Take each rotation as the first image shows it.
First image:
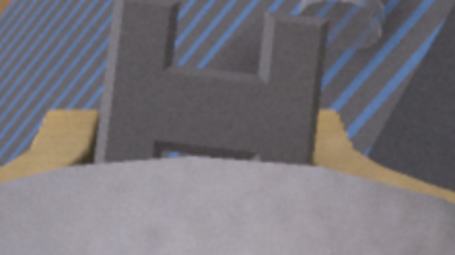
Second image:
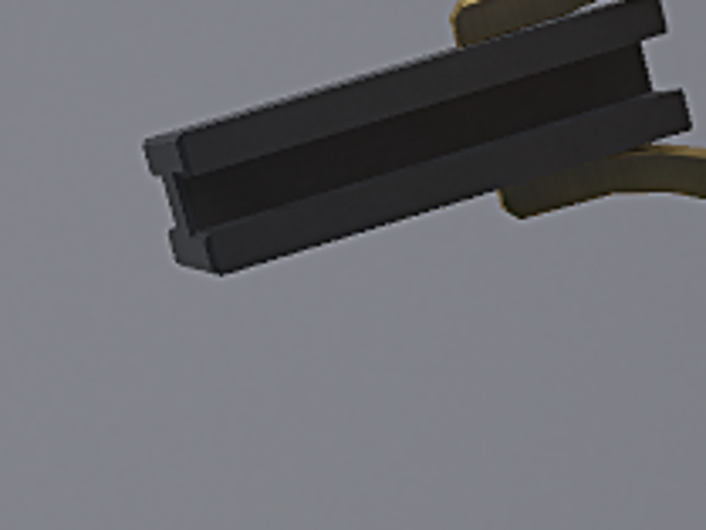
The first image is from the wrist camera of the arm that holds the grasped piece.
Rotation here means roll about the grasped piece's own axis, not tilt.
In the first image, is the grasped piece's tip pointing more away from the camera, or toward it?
away
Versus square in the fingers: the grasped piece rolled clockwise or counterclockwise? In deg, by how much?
clockwise, 7°
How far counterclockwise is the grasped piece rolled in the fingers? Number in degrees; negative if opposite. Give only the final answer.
-7
